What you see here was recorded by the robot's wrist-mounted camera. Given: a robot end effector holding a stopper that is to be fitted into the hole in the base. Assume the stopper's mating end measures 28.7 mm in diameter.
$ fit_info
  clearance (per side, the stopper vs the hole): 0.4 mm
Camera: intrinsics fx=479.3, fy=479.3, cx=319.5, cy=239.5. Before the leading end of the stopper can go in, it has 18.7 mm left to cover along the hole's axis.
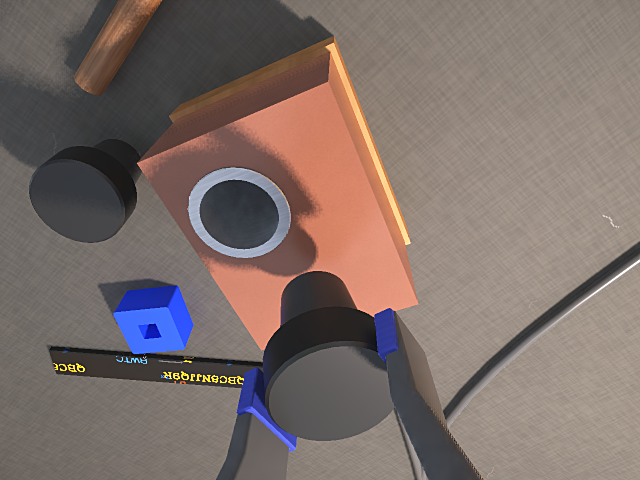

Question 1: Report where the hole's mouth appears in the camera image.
(239, 215)
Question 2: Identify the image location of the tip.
(314, 299)
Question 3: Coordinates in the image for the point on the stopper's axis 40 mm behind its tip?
(333, 382)
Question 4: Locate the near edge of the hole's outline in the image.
(244, 180)
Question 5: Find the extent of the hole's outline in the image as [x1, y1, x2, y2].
[199, 179, 278, 249]
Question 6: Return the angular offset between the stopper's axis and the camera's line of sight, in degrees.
38 degrees
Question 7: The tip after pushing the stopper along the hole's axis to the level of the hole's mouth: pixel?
(316, 269)
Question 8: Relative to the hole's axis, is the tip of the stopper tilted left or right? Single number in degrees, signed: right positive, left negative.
-10
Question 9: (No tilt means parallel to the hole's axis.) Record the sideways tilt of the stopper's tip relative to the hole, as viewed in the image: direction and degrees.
Left, 10°
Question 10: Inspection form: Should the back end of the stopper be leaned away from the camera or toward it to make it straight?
The back end should be leaned 3° away from the camera.
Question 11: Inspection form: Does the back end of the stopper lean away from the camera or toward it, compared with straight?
The back end leans 3° toward the camera.
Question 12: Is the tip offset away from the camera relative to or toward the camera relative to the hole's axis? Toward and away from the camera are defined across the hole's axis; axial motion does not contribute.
away
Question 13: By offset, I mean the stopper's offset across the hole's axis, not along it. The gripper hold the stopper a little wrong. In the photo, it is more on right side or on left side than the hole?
Right side
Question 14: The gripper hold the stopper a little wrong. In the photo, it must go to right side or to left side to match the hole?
Left side
